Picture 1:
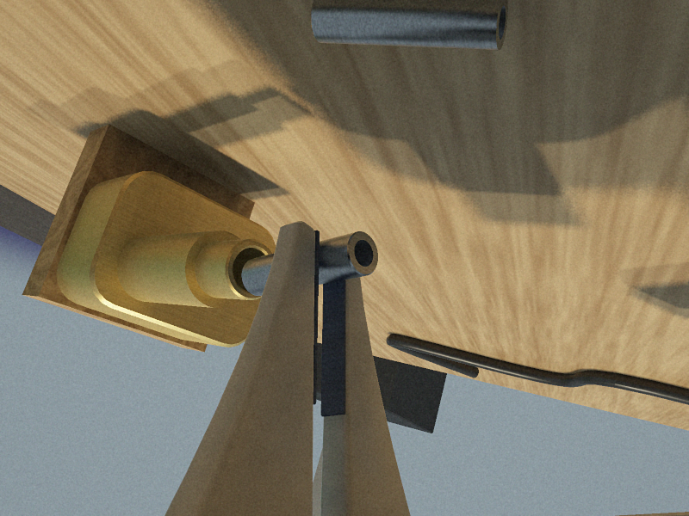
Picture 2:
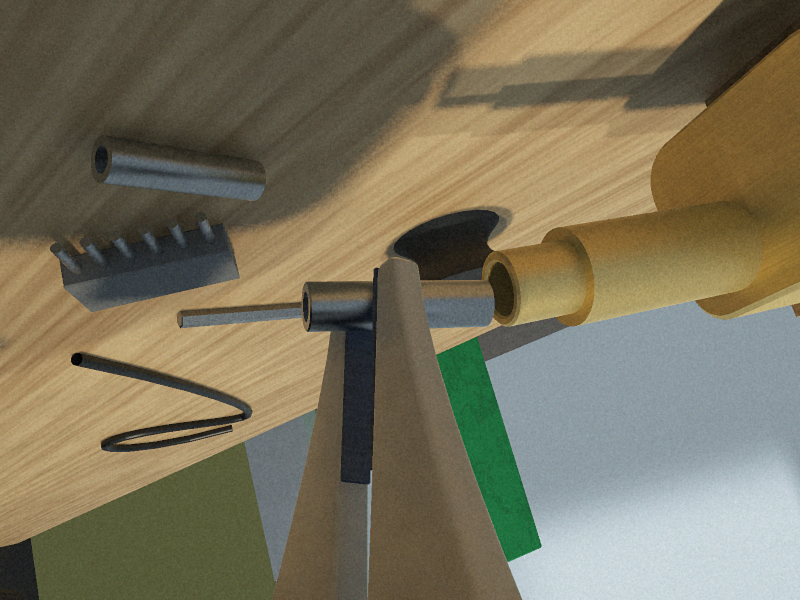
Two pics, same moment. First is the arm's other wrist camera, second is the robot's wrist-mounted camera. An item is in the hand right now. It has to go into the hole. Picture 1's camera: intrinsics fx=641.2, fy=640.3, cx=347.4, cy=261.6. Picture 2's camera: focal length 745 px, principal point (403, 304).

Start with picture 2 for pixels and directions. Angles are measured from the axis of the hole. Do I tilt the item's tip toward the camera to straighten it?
No.
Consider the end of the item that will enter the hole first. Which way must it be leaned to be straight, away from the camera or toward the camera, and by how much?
Away from the camera, 1.9°
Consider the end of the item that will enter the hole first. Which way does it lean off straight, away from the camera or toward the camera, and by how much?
Toward the camera, 1.9°
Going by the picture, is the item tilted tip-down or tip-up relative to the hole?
tip-down
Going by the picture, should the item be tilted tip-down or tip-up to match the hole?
tip-up
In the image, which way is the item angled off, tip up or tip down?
Tip down
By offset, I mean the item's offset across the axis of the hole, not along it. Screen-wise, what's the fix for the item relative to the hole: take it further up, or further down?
Take it further up on the screen.
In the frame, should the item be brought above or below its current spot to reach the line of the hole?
Above
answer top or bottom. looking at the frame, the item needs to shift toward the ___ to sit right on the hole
top
